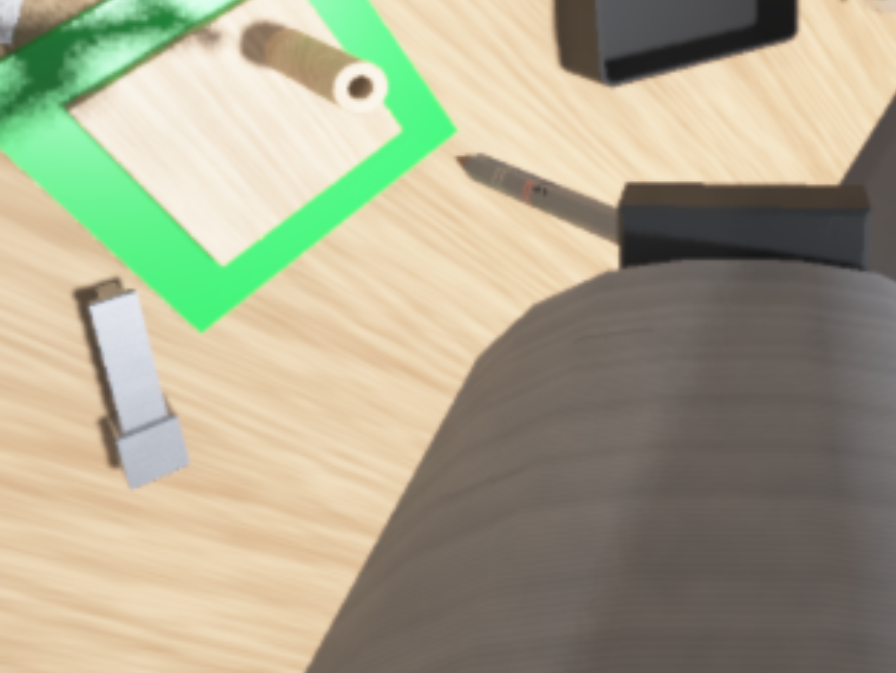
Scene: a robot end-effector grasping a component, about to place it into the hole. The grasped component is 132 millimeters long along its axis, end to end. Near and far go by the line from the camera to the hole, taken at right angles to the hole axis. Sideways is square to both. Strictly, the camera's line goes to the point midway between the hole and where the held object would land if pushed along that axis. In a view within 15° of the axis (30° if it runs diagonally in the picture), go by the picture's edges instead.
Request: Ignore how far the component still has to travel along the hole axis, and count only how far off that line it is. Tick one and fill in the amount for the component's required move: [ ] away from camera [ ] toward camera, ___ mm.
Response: Away from camera, 1.5 mm
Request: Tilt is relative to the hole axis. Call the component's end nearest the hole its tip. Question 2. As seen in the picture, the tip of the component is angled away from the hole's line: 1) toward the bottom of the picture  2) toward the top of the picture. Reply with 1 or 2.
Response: 1
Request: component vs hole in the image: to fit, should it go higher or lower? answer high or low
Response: high
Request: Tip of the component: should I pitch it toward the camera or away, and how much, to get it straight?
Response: Toward, 2°
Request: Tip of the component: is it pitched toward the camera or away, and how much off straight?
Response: Away, 2°
